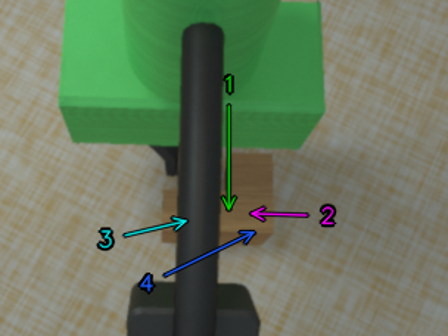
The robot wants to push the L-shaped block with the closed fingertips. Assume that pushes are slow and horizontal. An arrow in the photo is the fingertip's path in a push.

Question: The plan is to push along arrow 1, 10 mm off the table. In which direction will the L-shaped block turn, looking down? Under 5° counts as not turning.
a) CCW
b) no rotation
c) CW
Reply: c
